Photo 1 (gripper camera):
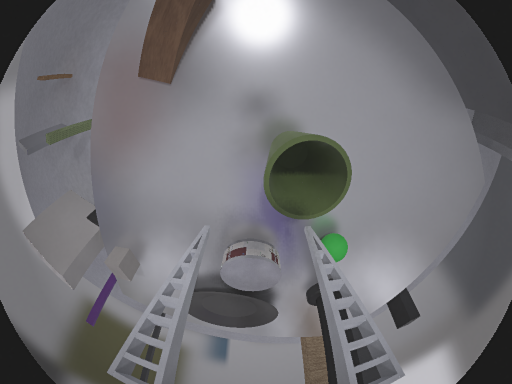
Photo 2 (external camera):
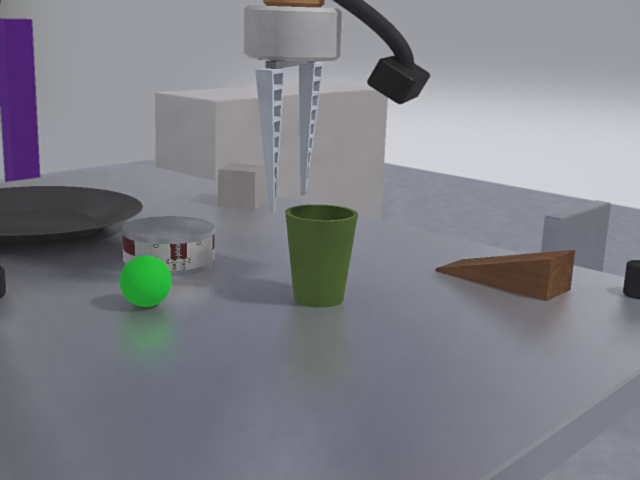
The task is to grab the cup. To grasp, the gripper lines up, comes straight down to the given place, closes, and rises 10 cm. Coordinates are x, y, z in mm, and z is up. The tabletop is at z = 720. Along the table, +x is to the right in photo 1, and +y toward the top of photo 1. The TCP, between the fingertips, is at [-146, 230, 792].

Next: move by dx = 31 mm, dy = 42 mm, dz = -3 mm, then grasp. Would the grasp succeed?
Yes
